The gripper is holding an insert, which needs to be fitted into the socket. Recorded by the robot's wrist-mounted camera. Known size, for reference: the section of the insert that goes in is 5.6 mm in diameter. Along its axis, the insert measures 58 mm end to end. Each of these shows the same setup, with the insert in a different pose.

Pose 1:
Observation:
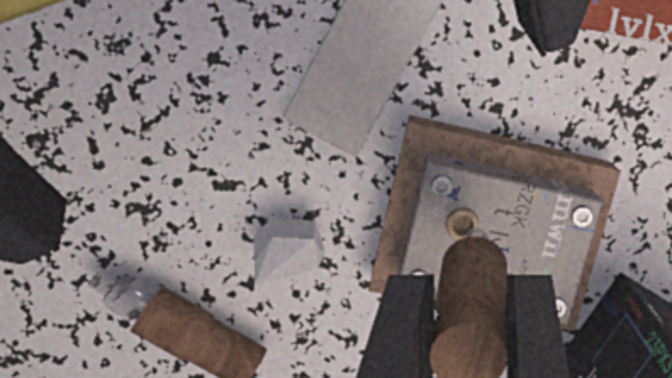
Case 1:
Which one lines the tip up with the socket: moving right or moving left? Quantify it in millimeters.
3.2 mm left
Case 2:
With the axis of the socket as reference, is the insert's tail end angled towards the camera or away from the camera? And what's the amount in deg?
3° away
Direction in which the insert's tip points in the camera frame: [0.00, -0.27, 0.96]

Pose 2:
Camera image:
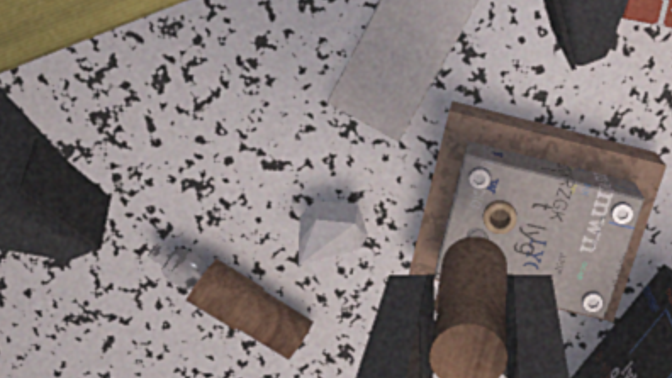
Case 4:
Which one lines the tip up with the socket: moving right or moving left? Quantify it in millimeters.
6.5 mm right
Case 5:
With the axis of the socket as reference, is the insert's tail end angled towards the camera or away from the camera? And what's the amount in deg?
0°
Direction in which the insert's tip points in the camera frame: [0.00, -0.27, 0.96]

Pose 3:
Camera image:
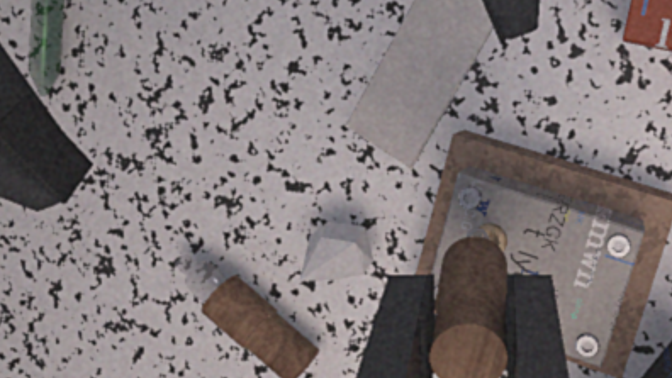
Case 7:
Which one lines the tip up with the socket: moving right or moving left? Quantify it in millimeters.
2.6 mm right
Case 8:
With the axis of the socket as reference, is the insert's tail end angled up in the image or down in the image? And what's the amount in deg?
10° down
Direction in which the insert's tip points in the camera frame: [0.00, -0.27, 0.96]

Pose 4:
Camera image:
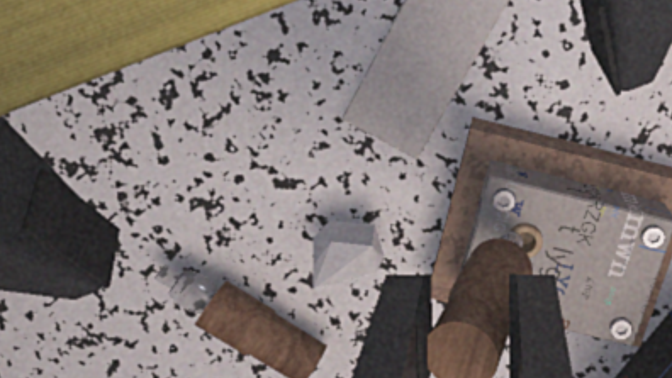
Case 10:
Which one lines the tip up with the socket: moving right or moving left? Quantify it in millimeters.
3.2 mm right
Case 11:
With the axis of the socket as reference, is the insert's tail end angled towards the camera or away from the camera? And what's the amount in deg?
2° towards
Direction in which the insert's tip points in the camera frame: [0.20, -0.25, 0.95]

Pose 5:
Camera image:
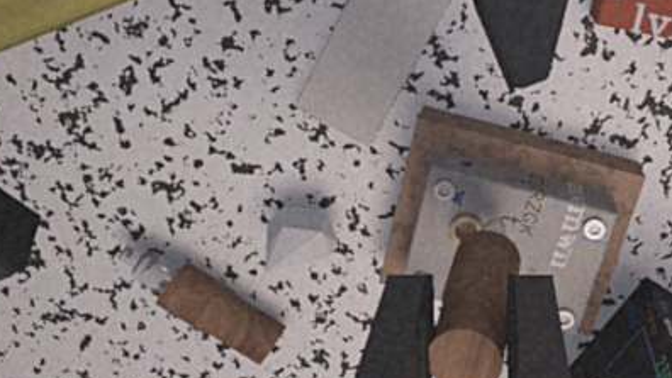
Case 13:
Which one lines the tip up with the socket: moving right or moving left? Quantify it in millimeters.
7.8 mm left
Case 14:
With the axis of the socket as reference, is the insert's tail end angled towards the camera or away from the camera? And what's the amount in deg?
3° away
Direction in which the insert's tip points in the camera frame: [0.10, -0.34, 0.94]

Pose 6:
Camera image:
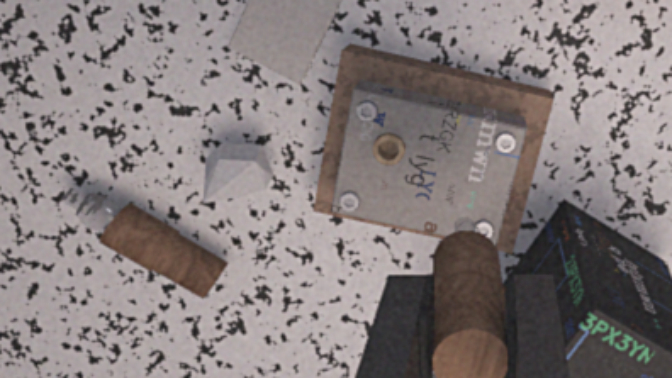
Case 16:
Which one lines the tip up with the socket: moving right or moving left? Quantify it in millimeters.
26.3 mm left
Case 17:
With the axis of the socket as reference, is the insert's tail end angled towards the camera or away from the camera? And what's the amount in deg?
2° away
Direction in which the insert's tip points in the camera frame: [-0.06, -0.34, 0.94]

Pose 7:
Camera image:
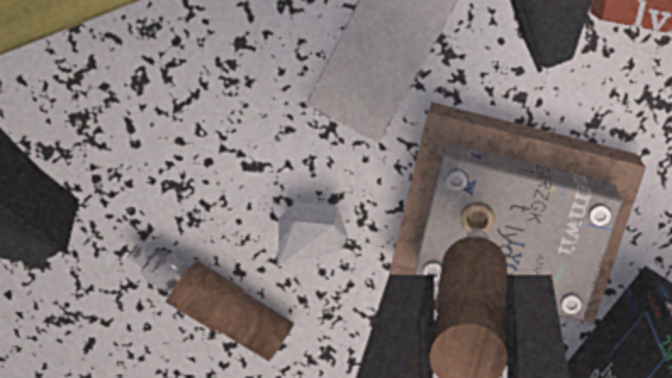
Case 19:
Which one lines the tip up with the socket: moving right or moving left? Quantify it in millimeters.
0.0 mm
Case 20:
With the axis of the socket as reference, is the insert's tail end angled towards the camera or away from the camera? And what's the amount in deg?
0°
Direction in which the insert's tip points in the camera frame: [0.00, -0.27, 0.96]

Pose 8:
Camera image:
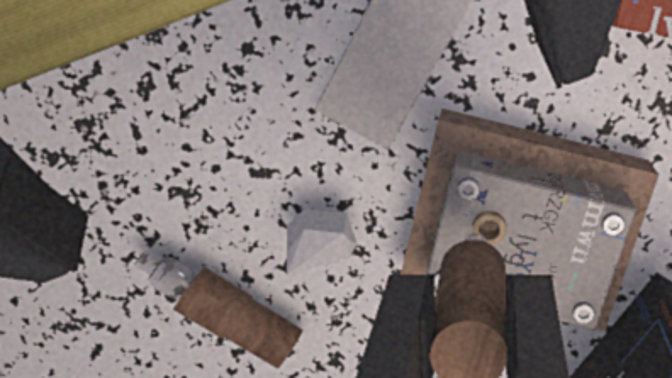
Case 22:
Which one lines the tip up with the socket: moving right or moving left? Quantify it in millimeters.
4.1 mm right
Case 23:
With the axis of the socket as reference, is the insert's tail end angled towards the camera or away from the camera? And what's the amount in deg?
3° towards
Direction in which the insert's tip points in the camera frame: [-0.01, -0.23, 0.97]
